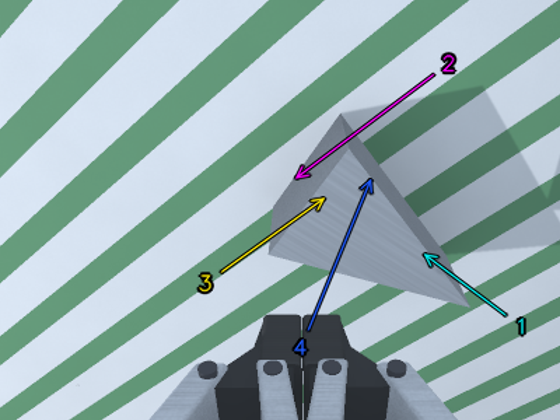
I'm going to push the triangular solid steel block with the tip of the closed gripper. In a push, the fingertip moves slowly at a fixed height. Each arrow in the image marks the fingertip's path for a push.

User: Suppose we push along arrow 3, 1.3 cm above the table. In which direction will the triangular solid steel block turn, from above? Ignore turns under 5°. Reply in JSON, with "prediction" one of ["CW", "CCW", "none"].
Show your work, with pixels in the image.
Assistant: The push goes from (221, 271) to (323, 198).
In the image, it goes mostly right.
The center of mass is at (360, 217). Projected to the push's height, it's at (358, 209).
The push's line passes above the center of mass.
Pushing right, above the center of mass, turns it clockwise.
Answer: {"prediction": "CW"}
